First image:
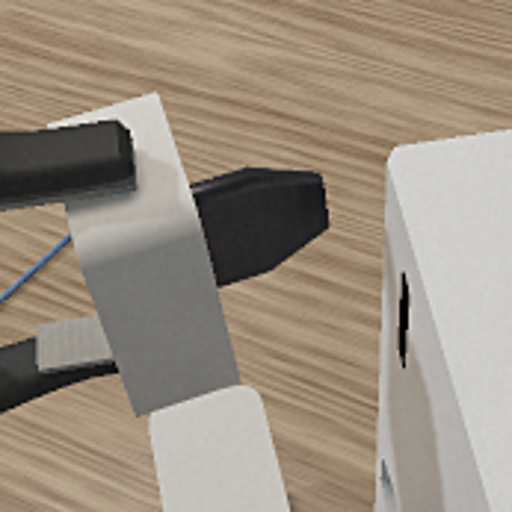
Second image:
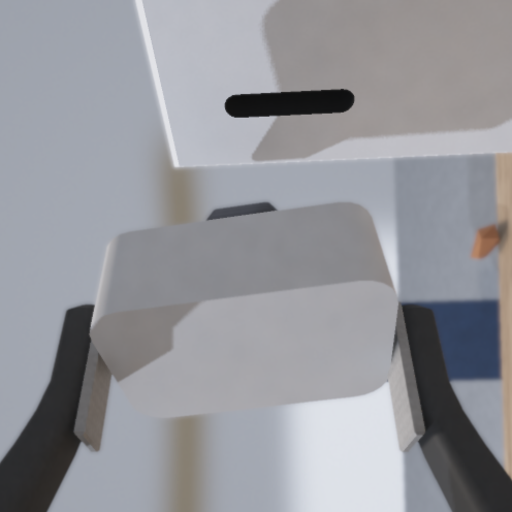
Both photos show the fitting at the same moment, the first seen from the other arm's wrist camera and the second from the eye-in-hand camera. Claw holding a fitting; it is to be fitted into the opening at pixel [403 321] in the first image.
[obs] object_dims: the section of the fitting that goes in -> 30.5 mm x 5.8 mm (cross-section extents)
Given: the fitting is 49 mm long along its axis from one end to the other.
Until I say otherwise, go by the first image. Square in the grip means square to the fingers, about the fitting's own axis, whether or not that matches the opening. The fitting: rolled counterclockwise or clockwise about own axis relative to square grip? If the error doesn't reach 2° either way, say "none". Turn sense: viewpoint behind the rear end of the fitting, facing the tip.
Counterclockwise

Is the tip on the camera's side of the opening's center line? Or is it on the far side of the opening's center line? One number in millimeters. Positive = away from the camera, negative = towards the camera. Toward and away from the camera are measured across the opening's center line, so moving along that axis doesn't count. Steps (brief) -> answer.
The first image: tip at [324, 200], opening at [403, 321]
The second image: tip at [241, 209], opening at [289, 103]
Let g be the gap along the axis, d the offset away from the first image's camera, and s the offset downward in the first image
s ≈ -26.7 mm
In the first image it looks 11.5 mm out along the axis: 0.99 g + 0.15 d + 0.01 s = 11.5
In the second image it looks -14.5 mm across the axis (right is positive): 0.79 d + 0.61 s = -14.5
Solving: g = 11.5 mm, d = 2.3 mm
So: 2.3

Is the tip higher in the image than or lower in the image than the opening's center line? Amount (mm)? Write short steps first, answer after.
Tip at [324, 200], opening at [403, 321]
Gap along the axis ≈ 11.5 mm
Pushed straight in, it lands at [379, 191]
Its miss has a component of 132.1 px up in the image
Scale that way ≈ 4.96 px/mm
Offset = 132.1 / 4.96 = 26.6 mm
So: Higher, 26.6 mm

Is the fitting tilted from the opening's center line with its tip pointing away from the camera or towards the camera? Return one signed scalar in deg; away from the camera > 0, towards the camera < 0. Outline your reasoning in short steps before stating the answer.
If it were straight, the fitting would be seen about 84° from end-on
It's seen about 82° from end-on
Its rear end leans 84 - 82 = 2° towards the camera, so its tip points away from the camera
So: 2

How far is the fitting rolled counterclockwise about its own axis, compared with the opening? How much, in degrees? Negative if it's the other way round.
4
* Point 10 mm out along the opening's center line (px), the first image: [354, 329]
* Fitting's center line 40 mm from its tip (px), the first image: [138, 258]
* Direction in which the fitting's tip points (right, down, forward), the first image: [0.95, -0.28, 0.14]
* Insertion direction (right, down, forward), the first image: [0.99, -0.14, 0.08]
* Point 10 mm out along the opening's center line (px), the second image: [290, 131]
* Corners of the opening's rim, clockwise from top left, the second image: [224, 95], [355, 88], [351, 112], [227, 118]
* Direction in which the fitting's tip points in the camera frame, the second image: [-0.05, -0.76, 0.65]
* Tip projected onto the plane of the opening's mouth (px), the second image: [242, 179]
